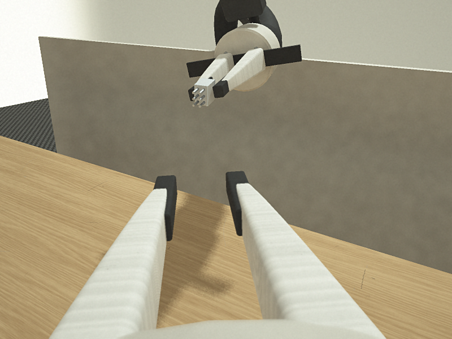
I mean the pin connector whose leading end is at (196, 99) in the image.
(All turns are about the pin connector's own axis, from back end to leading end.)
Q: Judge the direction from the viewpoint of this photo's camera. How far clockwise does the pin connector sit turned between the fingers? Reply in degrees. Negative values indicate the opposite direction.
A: 13

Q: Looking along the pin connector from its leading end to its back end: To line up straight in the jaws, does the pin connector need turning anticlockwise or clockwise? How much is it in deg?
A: 13° anticlockwise

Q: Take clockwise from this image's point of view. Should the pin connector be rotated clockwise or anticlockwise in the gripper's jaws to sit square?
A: Anticlockwise

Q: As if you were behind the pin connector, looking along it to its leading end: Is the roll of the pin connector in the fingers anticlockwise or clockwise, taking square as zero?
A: Anticlockwise
